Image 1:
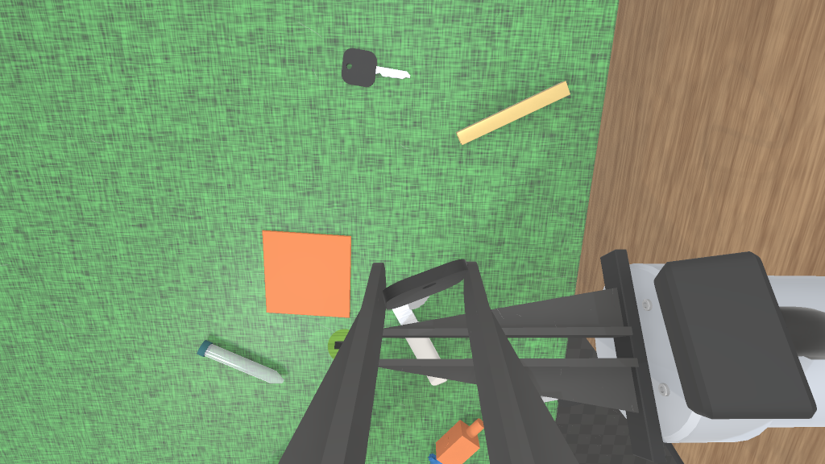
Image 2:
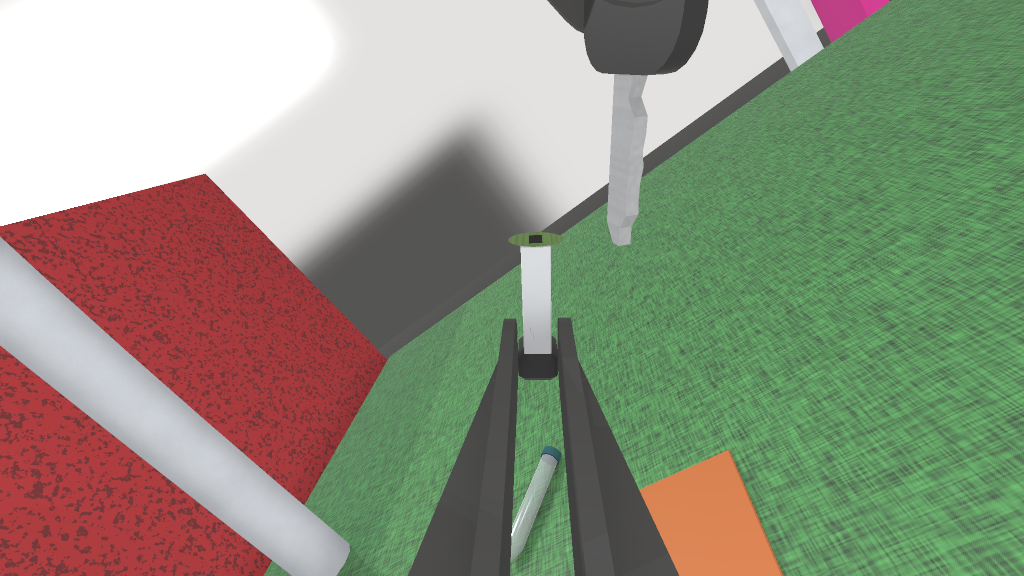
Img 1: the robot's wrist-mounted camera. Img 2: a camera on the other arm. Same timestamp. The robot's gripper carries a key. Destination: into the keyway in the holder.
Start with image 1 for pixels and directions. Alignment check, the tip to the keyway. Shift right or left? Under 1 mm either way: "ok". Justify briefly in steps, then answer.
Tip at (416,305), keyway at (343,345)
Gap along the axis ≈ 6.5 mm
Pushed straight in, it lands at (416,307)
Its miss has a component of 71.9 px right
Scale that way ≈ 2.59 px/mm
Offset = 71.9 / 2.59 = 27.8 mm
Answer: left
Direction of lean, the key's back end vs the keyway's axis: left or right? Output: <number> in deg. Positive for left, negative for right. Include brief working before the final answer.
Tip at (416,305)
30 mm back along its center line: (422,290)
If it were straight, that would be at (413,290)
The difference has a component of 8.9 px right
At about 3.33 px/mm, that's 8.9 / 3.33 = 2.7 mm
Its back end leans asin(2.7 / 30) = 5° that way, so its tip points left
Answer: -5
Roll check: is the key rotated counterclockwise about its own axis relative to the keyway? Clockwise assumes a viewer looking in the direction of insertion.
yes
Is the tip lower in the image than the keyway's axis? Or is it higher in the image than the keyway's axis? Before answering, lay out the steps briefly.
Tip at (416,305), keyway at (343,345)
Gap along the axis ≈ 6.5 mm
Pushed straight in, it lands at (416,307)
Its miss has a component of 37.3 px toward the top of the picture
Scale that way ≈ 2.66 px/mm
Offset = 37.3 / 2.66 = 14.0 mm
Answer: higher
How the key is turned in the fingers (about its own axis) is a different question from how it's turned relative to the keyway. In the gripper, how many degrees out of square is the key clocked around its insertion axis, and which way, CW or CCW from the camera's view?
21° CCW
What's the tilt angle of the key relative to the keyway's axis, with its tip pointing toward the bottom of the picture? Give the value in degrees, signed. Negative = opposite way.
0
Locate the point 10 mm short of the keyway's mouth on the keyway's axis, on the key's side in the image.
(337,343)
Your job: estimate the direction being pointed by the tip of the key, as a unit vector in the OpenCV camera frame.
[-0.06, 0.32, 0.94]
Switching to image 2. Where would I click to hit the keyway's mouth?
(535,239)
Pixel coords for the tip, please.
(621,243)
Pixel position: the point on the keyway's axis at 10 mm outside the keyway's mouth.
(534,194)
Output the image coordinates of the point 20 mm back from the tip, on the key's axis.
(629,112)
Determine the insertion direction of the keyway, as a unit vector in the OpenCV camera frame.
[0.04, 0.93, 0.36]
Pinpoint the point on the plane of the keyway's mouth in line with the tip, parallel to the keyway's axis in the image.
(619,280)
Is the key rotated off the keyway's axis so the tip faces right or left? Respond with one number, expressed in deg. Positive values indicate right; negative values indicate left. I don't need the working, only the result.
0
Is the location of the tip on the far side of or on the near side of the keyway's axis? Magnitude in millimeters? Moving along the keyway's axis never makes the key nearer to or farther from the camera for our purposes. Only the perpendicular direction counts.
26.7 mm to the near side
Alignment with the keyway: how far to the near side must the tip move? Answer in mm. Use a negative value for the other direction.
-26.7
